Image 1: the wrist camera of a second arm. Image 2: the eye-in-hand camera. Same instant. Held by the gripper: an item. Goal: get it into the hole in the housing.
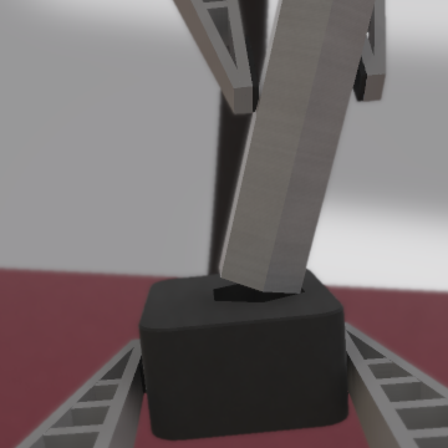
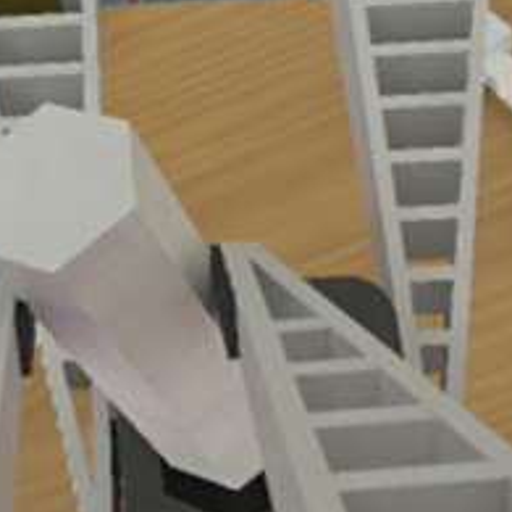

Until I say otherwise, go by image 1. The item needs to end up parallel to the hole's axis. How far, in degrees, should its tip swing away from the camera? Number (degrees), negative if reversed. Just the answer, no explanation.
-1

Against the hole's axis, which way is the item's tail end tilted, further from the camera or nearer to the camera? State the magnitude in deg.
Nearer, 1°

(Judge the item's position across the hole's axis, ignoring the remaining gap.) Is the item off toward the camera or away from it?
toward

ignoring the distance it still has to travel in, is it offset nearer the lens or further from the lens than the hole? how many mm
nearer the lens, 3 mm
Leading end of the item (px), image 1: (258, 279)
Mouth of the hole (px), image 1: (257, 290)
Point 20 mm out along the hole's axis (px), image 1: (250, 208)
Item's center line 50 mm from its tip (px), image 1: (310, 61)
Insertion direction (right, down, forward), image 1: [0.09, 0.97, 0.23]
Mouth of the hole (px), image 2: (231, 447)
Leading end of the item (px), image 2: (228, 418)
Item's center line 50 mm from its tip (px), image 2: (112, 266)
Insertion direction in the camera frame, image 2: [0.08, 0.51, 0.86]
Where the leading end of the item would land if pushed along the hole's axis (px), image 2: (228, 427)
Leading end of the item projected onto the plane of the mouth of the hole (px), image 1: (259, 293)

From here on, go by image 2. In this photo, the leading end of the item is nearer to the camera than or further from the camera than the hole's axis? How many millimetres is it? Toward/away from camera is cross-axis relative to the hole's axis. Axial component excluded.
Further, 3 mm

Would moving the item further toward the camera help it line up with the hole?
Yes
